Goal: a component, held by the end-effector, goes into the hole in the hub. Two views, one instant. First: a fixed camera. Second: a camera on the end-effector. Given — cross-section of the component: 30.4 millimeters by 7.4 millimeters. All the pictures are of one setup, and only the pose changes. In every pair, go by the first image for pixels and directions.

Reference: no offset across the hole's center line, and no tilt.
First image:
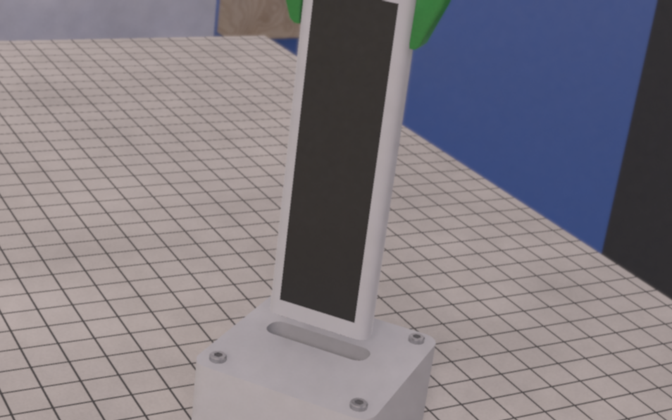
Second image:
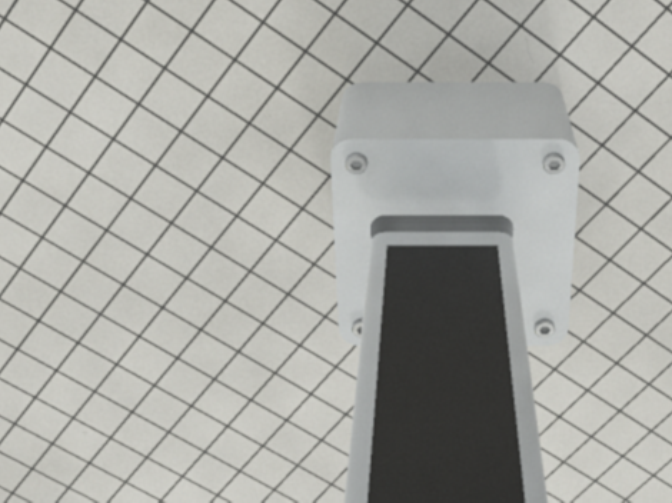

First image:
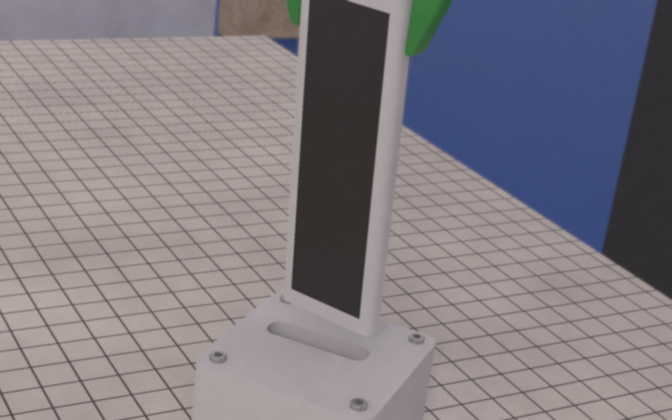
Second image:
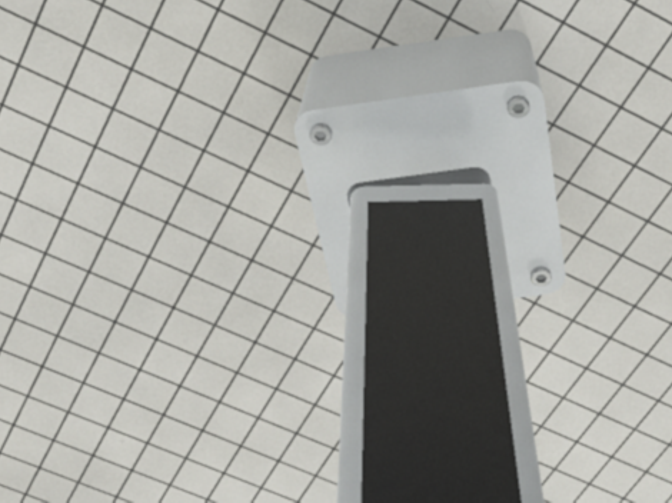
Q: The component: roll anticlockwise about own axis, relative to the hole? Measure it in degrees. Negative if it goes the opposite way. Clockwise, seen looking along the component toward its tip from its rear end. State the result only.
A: -9
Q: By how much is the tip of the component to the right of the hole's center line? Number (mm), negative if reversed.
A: 2.7
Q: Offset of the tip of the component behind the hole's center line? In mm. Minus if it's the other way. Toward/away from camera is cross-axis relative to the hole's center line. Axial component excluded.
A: 2.2
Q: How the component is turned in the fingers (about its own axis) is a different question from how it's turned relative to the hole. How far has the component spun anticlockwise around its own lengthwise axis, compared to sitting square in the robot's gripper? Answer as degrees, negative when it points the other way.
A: 0
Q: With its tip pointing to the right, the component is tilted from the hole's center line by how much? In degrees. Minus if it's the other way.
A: 2

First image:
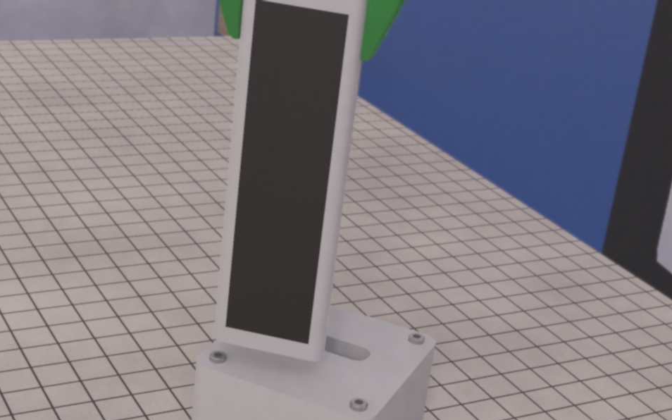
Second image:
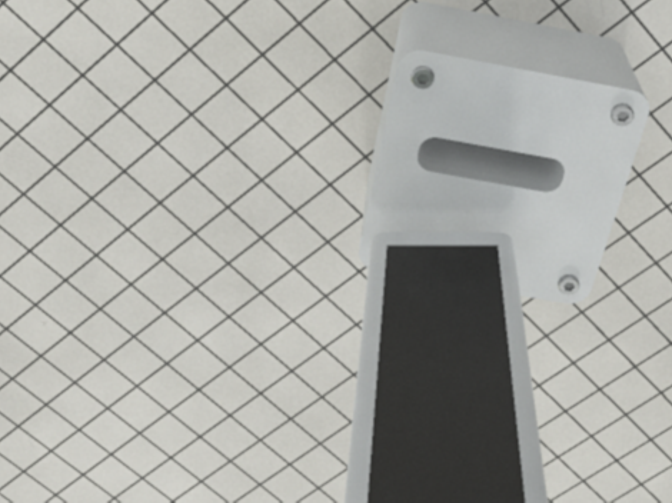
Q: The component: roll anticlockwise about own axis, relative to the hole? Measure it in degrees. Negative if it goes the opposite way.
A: 12
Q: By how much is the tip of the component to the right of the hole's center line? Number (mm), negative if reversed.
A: -13.4
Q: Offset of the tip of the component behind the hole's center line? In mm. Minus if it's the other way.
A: -14.8
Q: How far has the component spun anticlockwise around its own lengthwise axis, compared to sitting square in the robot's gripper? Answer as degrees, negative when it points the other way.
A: 0
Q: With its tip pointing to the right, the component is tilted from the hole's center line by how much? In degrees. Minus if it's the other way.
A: 0
